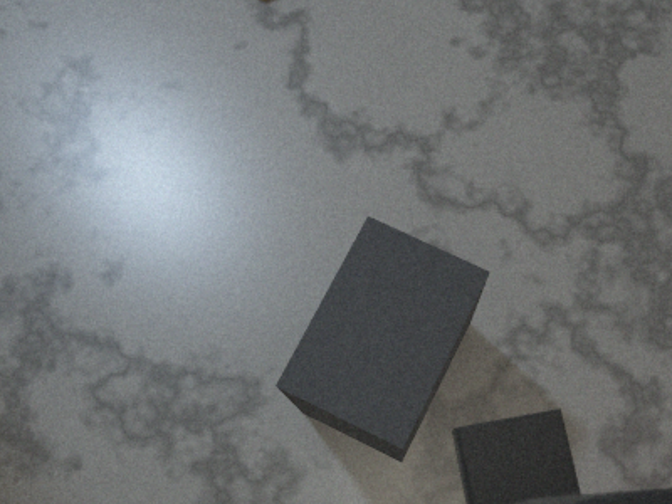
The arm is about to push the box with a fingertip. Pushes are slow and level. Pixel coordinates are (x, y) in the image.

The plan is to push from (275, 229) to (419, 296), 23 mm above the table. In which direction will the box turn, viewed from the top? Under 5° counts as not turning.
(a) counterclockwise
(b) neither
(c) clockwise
c
